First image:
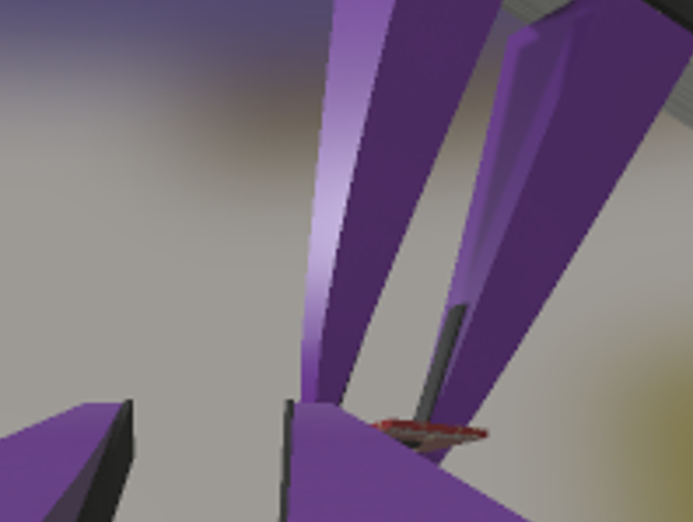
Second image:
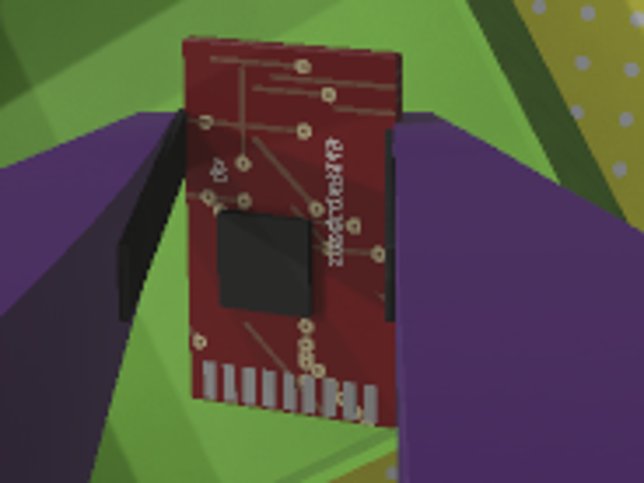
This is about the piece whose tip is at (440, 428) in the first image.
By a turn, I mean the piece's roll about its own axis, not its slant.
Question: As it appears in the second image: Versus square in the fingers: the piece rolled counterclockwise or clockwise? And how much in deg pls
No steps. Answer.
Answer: Clockwise, 19.7°
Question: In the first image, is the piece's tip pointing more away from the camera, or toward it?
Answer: Toward
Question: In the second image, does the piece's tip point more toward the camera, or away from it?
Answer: Away
